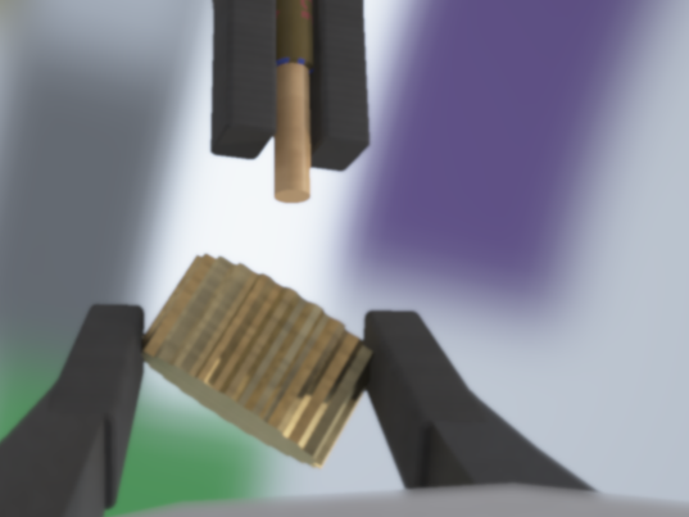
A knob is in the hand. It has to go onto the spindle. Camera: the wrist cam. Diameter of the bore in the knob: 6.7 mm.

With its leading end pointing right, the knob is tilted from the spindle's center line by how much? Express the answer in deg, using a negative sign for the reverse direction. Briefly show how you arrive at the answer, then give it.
Leading end at (283, 313)
10 mm back along its center line: (252, 365)
If it were straight, that would be at (284, 374)
The difference has a component of 32.1 px left
At about 6.28 px/mm, that's 32.1 / 6.28 = 5.1 mm
Its rear end leans asin(5.1 / 10) = 31° that way, so its leading end points right
Answer: +31

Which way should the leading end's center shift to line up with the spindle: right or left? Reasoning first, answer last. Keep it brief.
Leading end at (283, 313), spindle at (292, 197)
Gap along the axis ≈ 20.6 mm
Pushed straight on, it lands at (282, 197)
Its miss has a component of 9.3 px left
Scale that way ≈ 5.87 px/mm
Offset = 9.3 / 5.87 = 1.6 mm
Answer: right

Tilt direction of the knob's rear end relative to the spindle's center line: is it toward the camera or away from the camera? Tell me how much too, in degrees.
0°
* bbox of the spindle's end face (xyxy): [273, 189, 311, 204]
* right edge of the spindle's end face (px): (311, 196)
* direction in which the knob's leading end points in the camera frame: [0.53, -0.81, 0.25]
